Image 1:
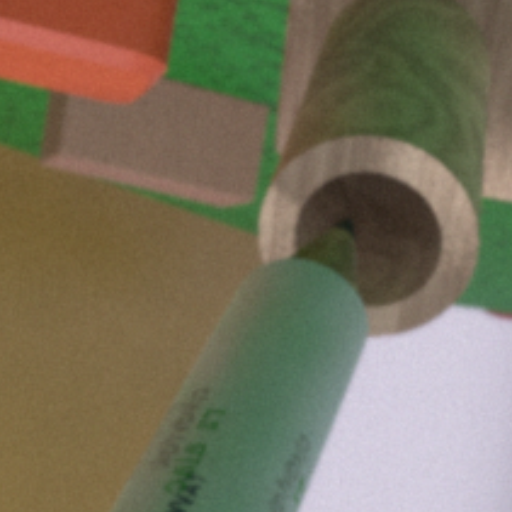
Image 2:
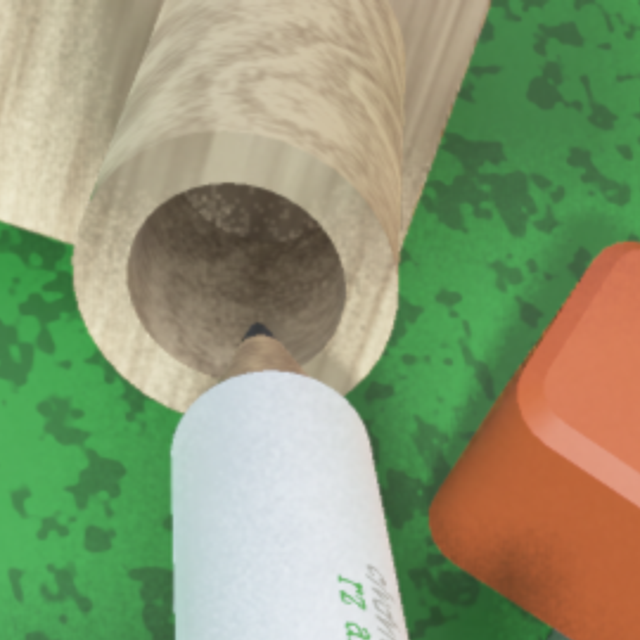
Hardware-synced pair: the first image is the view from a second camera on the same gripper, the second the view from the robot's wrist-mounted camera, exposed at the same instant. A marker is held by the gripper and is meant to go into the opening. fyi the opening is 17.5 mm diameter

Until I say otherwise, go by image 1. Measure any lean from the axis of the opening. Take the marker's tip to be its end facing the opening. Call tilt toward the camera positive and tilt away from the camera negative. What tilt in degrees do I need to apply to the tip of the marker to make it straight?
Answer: -3°

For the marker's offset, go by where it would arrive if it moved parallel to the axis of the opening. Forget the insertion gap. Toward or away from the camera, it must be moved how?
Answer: Away from the camera

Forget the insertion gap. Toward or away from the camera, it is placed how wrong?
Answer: Too much toward the camera

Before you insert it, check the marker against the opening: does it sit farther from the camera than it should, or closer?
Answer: Closer

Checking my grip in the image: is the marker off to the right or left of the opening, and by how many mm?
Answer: Left, 2.8 mm

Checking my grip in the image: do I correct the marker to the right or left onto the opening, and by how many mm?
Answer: Right, 2.8 mm

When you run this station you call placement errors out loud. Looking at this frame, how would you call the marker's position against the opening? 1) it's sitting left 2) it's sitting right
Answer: 1

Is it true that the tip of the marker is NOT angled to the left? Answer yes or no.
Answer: yes

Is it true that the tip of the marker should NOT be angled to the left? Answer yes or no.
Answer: no
